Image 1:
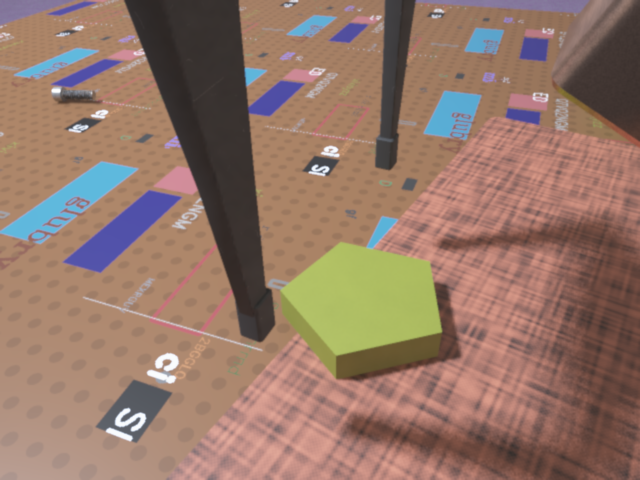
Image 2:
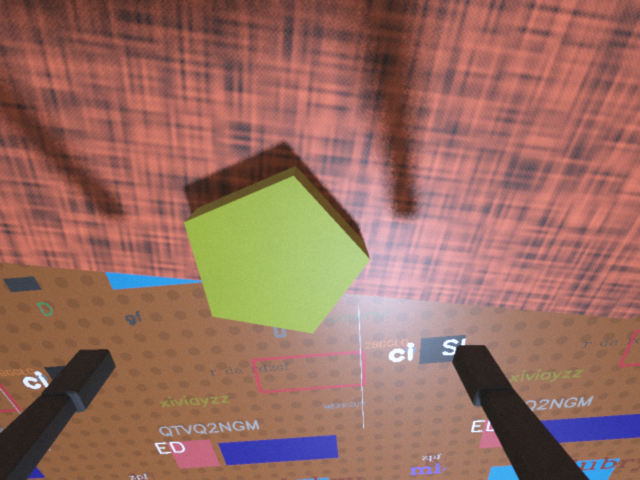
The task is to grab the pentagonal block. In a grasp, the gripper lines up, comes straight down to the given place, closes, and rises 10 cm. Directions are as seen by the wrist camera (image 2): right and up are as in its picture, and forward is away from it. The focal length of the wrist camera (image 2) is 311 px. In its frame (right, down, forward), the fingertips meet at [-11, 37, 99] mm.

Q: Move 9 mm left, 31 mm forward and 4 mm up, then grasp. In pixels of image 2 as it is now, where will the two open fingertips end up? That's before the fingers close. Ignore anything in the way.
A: [141, 319] and [400, 316]

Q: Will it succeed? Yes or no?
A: No

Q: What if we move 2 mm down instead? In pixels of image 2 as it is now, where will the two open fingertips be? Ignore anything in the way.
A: [113, 364] and [453, 360]

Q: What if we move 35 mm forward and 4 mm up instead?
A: [167, 318] and [419, 315]
